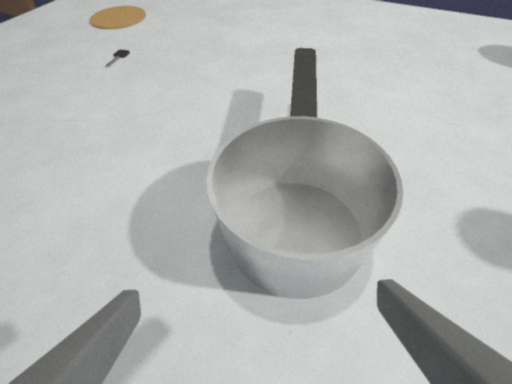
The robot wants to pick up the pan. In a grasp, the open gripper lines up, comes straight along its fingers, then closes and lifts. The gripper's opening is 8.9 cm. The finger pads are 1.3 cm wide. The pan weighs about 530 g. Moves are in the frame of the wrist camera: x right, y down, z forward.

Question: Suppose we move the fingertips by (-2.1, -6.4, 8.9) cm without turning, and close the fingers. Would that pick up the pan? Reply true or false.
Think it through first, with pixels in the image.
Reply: Open fingertips: (157, 157) and (293, 152)
Their height above the table: 7.9 cm
Way in: clear.
Between the pads: nothing. They close 0.7 cm to the side of it.
Answer: false
